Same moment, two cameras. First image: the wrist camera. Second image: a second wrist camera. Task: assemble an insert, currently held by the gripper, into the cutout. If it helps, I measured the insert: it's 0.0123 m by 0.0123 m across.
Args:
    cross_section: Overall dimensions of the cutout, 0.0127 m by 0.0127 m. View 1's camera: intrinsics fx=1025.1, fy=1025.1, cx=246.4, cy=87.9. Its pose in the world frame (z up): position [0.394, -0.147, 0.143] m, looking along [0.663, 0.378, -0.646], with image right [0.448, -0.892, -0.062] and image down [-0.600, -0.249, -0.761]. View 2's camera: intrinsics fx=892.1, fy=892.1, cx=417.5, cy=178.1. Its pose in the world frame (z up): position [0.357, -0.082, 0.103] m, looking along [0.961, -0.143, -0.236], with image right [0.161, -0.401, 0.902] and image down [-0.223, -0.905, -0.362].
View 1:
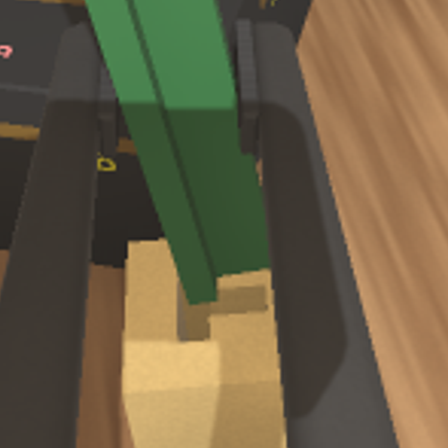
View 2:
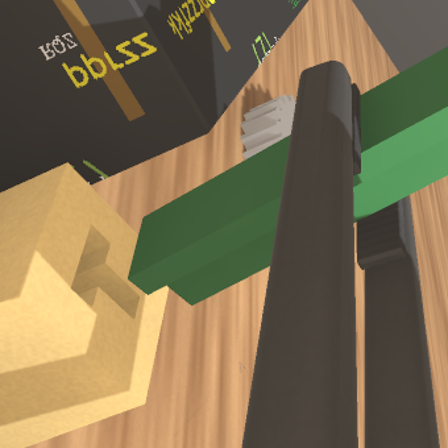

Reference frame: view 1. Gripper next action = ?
Tilt the insert's rear end 6° to the right, pivoting on its tip. Move the insert 2.1 mm to the left. Then guide it straight in.

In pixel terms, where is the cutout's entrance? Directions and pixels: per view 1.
(222, 301)

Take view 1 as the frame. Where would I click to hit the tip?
(232, 264)

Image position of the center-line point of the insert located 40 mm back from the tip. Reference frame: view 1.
(168, 36)

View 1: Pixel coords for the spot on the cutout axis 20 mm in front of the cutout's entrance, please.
(210, 204)

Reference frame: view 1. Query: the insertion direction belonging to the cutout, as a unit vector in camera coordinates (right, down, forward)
[0.06, 0.76, 0.65]

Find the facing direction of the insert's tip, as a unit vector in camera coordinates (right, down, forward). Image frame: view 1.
[0.17, 0.75, 0.64]

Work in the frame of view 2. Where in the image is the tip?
(163, 272)

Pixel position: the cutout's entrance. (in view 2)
(110, 282)

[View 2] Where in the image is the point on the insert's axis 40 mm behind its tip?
(396, 149)

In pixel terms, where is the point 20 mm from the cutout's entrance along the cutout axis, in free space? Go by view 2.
(227, 234)

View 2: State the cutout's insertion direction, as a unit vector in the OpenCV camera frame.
[-0.90, 0.36, 0.24]

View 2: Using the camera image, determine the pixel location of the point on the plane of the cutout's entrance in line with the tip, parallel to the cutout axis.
(119, 290)

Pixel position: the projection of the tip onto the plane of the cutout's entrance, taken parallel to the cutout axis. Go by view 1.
(236, 300)

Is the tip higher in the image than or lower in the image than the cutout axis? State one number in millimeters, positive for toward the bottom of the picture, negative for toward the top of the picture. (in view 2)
1.6

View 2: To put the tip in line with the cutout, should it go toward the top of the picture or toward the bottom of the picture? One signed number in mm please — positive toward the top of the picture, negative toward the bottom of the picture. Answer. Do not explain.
1.6
